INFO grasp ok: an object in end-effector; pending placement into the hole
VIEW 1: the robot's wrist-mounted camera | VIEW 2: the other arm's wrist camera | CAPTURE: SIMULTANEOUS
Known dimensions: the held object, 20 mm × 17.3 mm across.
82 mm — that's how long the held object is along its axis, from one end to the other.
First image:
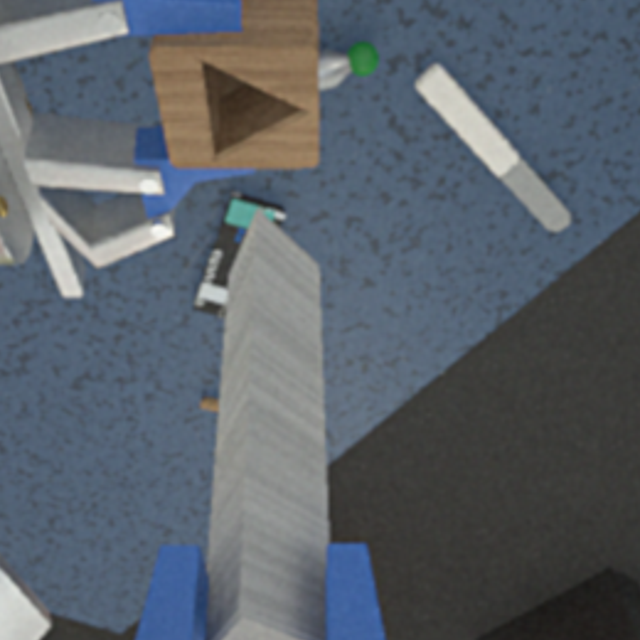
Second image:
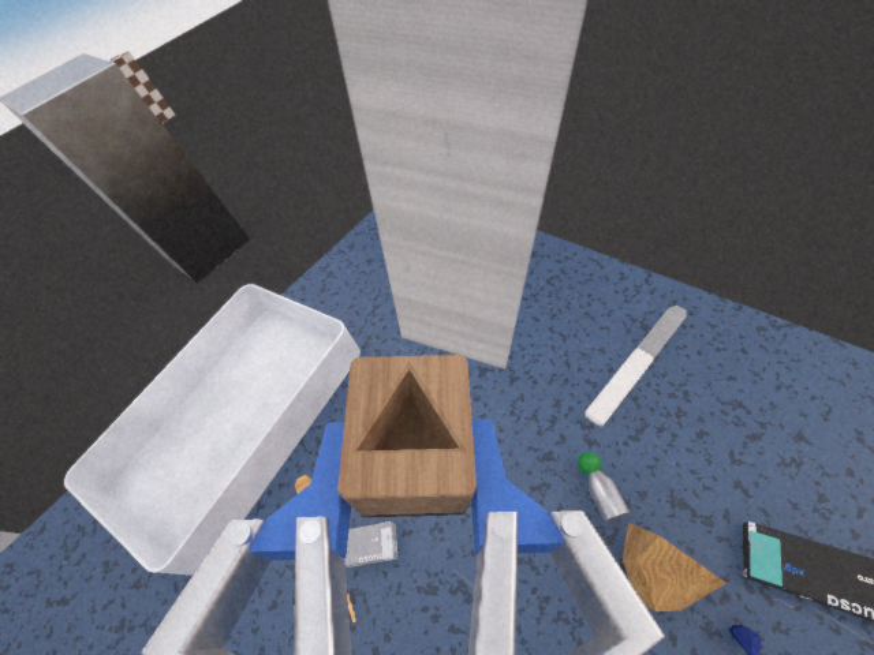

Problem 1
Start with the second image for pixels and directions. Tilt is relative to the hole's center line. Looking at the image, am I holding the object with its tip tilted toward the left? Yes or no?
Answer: No
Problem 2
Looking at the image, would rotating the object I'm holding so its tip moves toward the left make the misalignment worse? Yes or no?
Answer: No
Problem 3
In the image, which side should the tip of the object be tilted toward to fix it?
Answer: Left
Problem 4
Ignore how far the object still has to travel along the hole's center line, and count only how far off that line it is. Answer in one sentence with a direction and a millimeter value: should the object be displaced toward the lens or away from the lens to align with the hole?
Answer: It should be displaced 6.6 mm toward the lens.
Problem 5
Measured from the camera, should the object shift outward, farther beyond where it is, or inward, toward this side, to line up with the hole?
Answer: Inward
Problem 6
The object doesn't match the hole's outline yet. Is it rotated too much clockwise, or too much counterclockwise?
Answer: It's rotated too much clockwise.
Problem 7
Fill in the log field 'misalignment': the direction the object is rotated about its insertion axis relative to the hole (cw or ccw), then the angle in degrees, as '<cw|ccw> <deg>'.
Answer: cw 22
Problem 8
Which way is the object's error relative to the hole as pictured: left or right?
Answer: Right
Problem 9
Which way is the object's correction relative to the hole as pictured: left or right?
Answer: Left
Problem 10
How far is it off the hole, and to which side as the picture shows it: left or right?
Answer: 12.1 mm to the right
